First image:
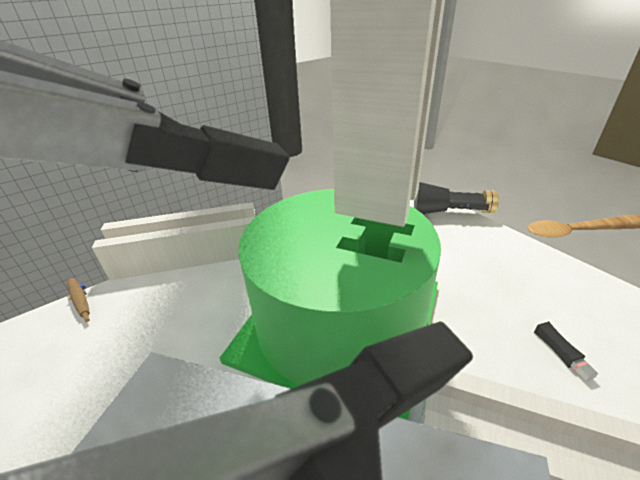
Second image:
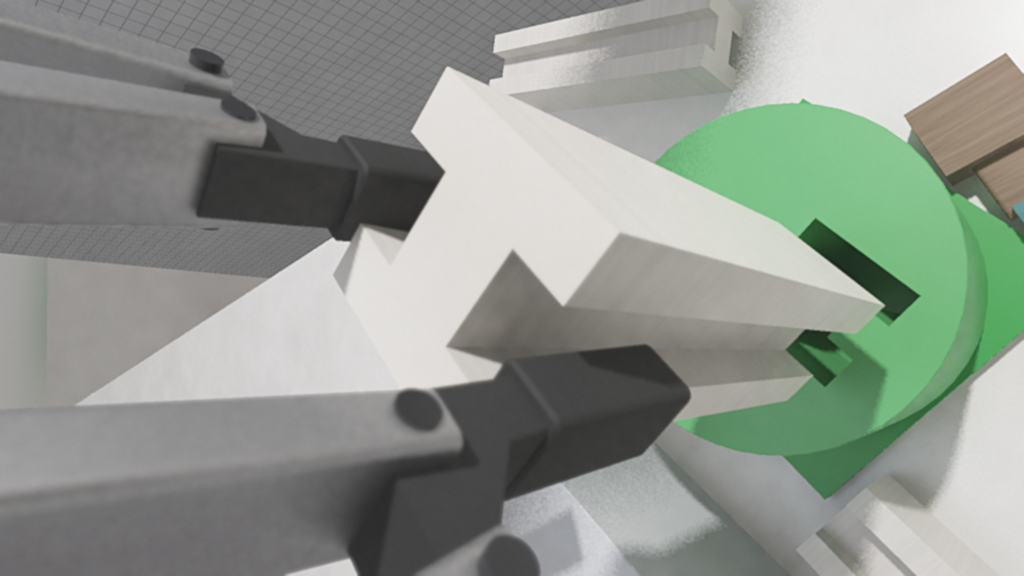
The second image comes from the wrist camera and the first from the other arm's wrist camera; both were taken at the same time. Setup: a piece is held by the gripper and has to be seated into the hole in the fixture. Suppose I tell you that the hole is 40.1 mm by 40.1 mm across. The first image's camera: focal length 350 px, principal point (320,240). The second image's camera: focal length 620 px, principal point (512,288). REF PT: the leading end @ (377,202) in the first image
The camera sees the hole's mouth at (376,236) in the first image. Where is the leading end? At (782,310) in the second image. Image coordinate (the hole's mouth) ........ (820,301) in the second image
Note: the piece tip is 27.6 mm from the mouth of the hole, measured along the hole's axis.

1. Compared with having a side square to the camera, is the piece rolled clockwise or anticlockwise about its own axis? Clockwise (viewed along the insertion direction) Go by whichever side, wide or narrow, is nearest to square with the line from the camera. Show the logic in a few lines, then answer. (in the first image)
Across its leading end, its midline runs from (346,196) to (411,208)
Square to the camera, that would run from (344,200) to (412,204)
So it's rolled about 14° clockwise
Answer: clockwise
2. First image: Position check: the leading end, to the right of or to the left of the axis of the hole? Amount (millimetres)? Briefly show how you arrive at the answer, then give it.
Leading end at (377,202), hole at (376,236)
Gap along the axis ≈ 27.6 mm
Pushed straight in, it lands at (375,241)
Its miss has a component of 1.1 px to the left
Scale that way ≈ 1.63 px/mm
Offset = 1.1 / 1.63 = 0.7 mm
Answer: 0.7 mm left
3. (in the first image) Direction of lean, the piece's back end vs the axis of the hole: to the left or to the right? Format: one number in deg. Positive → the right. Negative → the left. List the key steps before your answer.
Leading end at (377,202)
50 mm back along its center line: (383,112)
If it were straight, that would be at (383,112)
The difference has a component of 0.0 px to the left
At about 2.1 px/mm, that's 0.0 / 2.1 = 0.0 mm
Its back end leans asin(0.0 / 50) = 0° that way
Answer: 0
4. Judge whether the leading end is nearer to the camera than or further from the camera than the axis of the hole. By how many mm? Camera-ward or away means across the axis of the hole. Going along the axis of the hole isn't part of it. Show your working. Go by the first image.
The first image: leading end at (377,202), hole at (376,236)
The second image: leading end at (782,310), hole at (820,301)
Let g be the gap along the axis, d the offset away from the first image's camera, and s the offset to the right in the first image
s ≈ -0.7 mm
In the first image it looks 19.2 mm out along the axis: 0.81 g + 0.59 d = 19.2
In the second image it looks 5.0 mm across the axis (down is positive): -0.97 d + 0.26 s = 5.0
Solving: g = 27.6 mm, d = -5.3 mm
Answer: 5.3 mm nearer
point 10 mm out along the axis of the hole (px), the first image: (377,222)
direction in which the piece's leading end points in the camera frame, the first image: [0.04, 0.80, 0.60]
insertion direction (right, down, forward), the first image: [0.04, 0.80, 0.60]
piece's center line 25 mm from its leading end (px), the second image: (752,305)
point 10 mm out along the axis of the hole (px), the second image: (811,299)
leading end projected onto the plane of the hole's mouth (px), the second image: (809,314)
